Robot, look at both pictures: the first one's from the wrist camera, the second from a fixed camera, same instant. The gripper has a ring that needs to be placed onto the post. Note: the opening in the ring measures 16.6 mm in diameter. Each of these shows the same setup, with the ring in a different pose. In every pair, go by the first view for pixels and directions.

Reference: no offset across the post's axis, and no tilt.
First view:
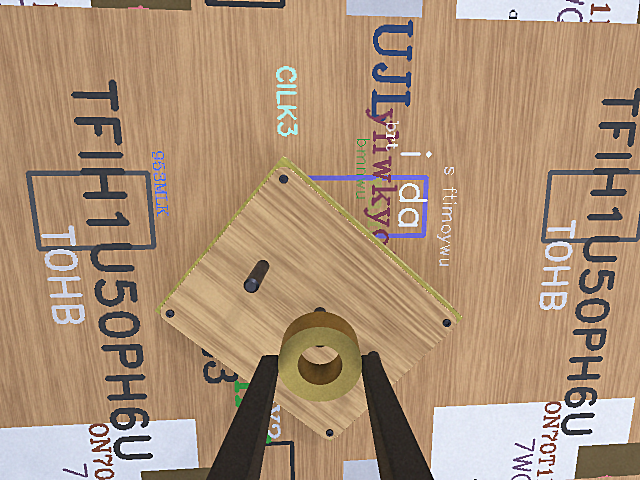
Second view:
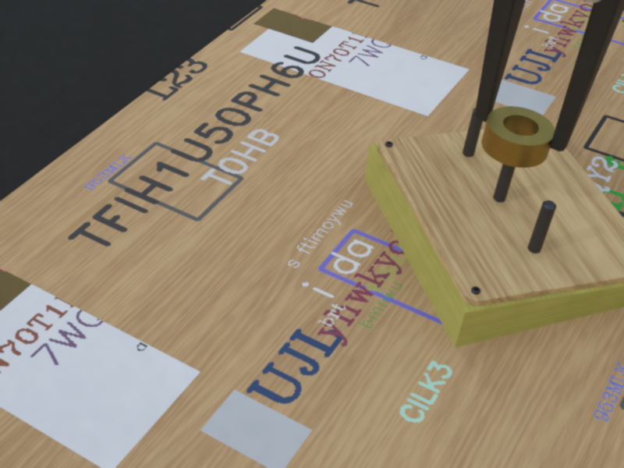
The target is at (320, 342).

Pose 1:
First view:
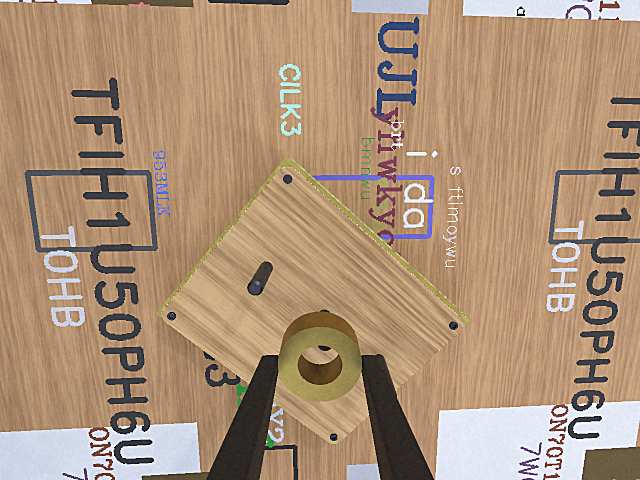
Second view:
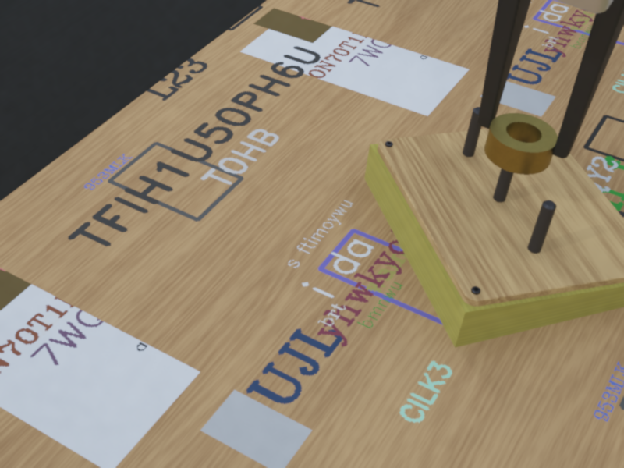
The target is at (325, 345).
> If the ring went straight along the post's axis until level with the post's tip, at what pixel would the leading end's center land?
(320, 345)
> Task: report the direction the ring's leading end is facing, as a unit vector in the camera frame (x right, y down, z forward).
[0.00, -0.22, 0.98]

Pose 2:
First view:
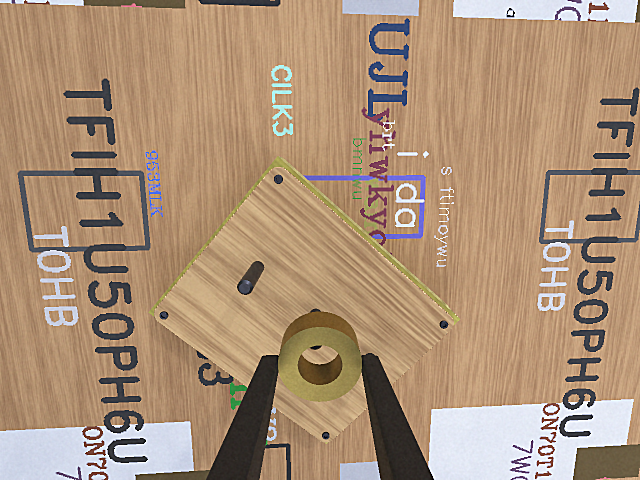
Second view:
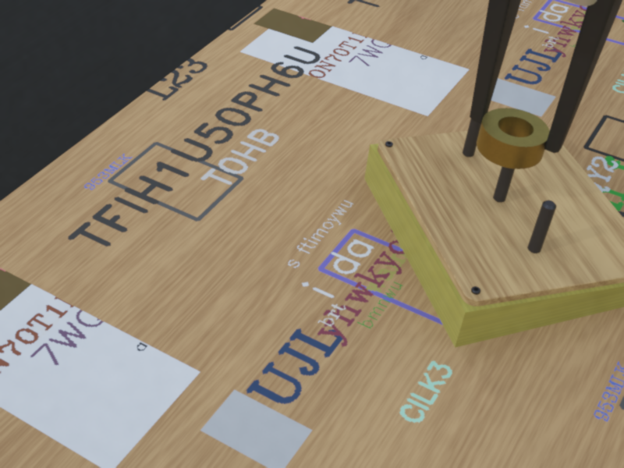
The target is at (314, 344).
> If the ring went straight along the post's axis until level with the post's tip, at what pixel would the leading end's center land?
(319, 344)
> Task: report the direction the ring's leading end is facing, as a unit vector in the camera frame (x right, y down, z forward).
[-0.01, -0.22, 0.98]

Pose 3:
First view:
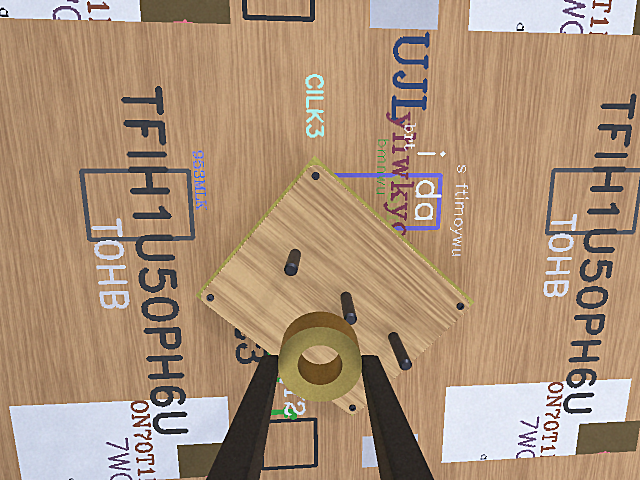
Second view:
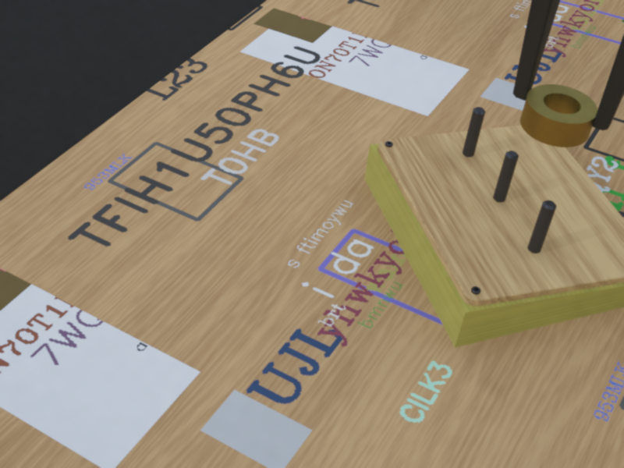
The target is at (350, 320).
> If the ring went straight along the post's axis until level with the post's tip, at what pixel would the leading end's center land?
(320, 322)
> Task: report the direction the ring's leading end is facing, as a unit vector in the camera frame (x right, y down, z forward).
[0.00, -0.22, 0.98]

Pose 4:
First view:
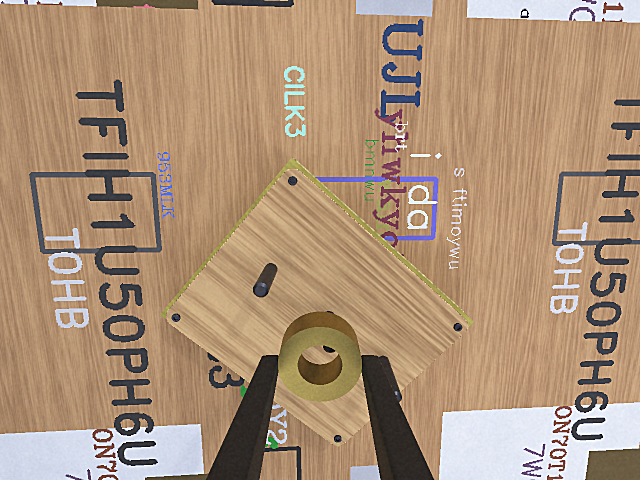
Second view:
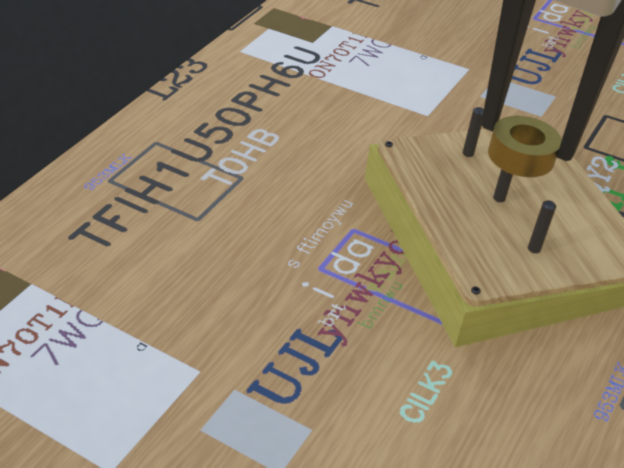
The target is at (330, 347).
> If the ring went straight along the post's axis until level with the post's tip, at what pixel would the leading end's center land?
(320, 346)
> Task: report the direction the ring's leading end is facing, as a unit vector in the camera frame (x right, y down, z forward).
[0.00, -0.22, 0.98]
